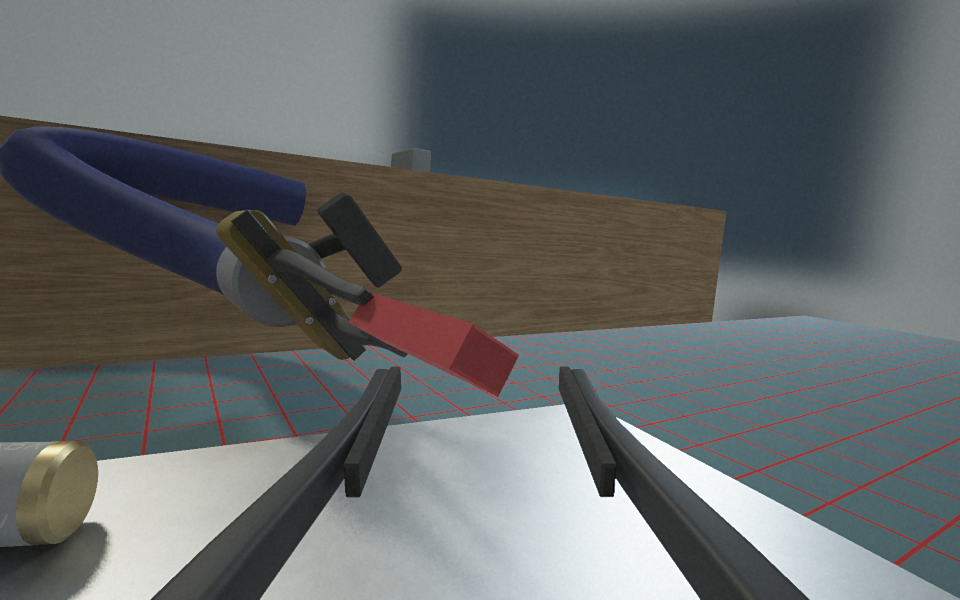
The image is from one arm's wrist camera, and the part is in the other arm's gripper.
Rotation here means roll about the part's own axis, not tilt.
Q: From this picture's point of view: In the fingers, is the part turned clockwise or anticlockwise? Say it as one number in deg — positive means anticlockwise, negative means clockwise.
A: 19.3
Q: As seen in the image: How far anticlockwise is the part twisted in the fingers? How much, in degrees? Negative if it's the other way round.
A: 19.3
